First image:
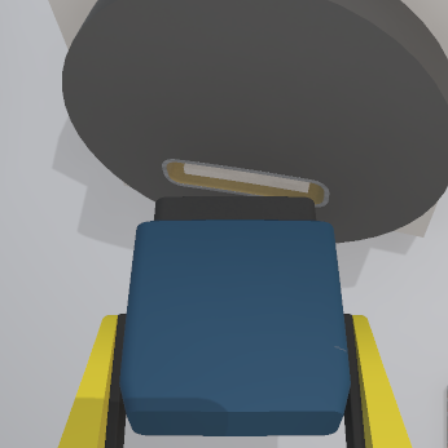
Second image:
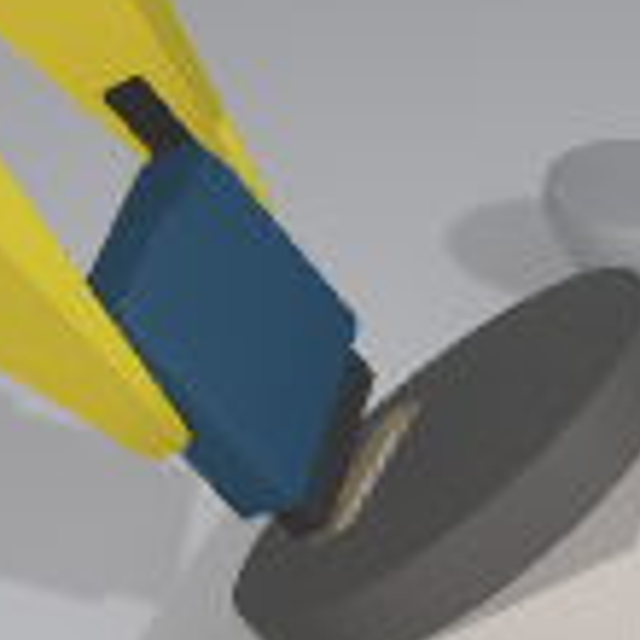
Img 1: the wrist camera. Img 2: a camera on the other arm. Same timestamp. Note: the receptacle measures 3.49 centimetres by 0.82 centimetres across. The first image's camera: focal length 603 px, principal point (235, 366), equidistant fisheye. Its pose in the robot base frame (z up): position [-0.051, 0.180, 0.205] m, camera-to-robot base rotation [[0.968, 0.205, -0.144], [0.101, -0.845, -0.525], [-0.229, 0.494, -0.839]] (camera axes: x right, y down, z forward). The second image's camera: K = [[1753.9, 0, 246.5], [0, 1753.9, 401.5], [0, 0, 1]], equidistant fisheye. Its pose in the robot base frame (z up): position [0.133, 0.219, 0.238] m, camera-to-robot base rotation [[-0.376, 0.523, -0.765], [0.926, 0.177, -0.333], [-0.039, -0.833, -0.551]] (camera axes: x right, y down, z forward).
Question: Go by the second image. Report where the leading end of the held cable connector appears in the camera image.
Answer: (335, 452)
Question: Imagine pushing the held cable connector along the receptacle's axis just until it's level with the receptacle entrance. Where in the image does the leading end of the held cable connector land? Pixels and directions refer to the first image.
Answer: (239, 190)
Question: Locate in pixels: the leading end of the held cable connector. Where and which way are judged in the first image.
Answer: (235, 207)
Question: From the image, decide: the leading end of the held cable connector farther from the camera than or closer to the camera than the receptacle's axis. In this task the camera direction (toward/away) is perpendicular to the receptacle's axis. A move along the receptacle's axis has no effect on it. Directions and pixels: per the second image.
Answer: farther
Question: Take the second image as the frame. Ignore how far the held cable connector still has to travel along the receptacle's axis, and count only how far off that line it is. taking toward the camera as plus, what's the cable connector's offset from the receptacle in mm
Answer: -3.1 mm
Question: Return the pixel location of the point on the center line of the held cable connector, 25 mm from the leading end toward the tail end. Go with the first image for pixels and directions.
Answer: (235, 302)
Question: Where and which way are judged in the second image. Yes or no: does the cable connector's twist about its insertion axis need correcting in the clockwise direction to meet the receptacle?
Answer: No
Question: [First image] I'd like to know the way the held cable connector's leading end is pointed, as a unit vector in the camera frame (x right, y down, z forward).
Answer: [0.00, -0.89, 0.46]
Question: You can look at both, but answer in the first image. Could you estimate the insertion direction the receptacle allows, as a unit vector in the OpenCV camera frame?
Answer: [0.24, -0.93, 0.28]
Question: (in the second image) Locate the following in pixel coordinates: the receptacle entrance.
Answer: (367, 469)
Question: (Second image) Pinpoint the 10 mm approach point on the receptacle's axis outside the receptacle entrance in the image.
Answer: (326, 421)
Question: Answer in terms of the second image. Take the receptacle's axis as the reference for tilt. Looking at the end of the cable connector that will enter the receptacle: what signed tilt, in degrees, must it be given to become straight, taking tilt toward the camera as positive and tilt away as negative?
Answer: 17°
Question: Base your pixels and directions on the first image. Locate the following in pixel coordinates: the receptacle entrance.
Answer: (244, 182)
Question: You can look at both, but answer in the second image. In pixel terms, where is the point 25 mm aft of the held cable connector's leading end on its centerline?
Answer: (239, 346)
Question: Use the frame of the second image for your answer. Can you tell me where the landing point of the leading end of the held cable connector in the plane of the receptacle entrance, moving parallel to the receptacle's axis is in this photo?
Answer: (354, 474)
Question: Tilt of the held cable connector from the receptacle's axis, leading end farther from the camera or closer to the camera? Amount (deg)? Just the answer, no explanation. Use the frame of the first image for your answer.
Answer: 13 deg farther
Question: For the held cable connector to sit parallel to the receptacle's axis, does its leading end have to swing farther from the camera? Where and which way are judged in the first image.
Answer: no
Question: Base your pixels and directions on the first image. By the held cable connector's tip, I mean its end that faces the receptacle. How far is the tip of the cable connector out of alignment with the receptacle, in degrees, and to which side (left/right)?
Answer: 12 degrees, left
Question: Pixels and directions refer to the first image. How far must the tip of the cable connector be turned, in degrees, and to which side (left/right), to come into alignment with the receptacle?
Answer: 12 degrees, right
